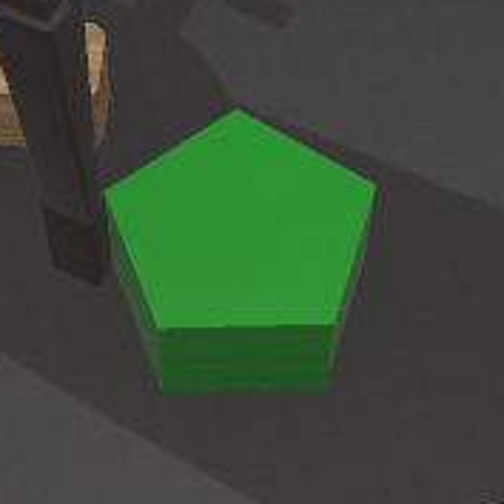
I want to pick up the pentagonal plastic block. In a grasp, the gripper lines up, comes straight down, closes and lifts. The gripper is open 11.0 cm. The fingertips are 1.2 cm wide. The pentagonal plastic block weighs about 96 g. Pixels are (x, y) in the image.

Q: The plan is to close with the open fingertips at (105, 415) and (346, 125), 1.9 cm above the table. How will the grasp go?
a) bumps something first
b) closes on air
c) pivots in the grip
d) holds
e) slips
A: d
